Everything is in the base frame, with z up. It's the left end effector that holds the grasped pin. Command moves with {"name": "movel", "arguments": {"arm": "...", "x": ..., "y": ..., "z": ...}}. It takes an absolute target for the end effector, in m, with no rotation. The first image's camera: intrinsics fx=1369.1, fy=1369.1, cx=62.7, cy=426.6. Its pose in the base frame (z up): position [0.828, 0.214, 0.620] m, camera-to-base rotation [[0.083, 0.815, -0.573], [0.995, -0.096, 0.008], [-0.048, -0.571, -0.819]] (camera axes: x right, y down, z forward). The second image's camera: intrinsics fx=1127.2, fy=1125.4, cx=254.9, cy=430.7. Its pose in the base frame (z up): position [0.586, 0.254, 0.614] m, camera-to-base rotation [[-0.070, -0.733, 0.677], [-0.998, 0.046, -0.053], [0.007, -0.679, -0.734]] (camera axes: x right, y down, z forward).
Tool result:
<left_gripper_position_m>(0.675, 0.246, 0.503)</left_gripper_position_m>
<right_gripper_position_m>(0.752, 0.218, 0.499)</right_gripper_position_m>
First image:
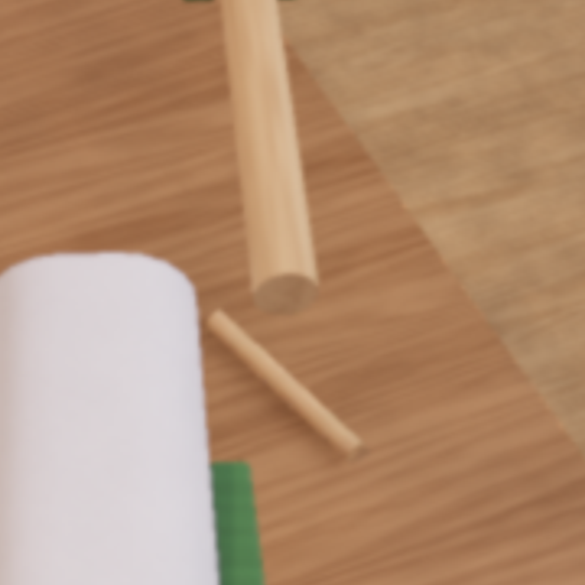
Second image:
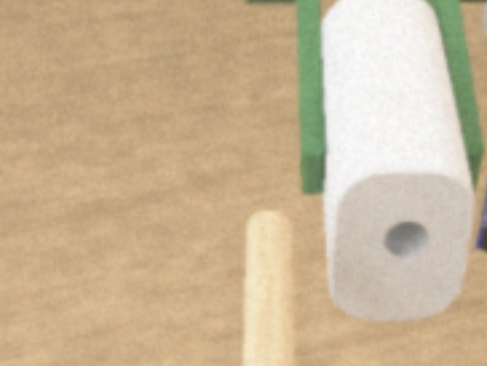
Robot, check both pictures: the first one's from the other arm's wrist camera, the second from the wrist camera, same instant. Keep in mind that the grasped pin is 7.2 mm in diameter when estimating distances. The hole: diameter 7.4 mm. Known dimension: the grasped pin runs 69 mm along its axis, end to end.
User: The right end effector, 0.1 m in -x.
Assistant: {"name": "movel", "arguments": {"arm": "right", "x": 0.652, "y": 0.218, "z": 0.499}}

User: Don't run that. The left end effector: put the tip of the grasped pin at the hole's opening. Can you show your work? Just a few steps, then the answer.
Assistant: Now at (0.675, 0.246, 0.503)
Move by (0.000, -0.023, -0.003)
x: 0.675 + 0.000 = 0.675
y: 0.246 - 0.023 = 0.223
z: 0.503 - 0.003 = 0.500
So: {"name": "movel", "arguments": {"arm": "left", "x": 0.675, "y": 0.223, "z": 0.500}}
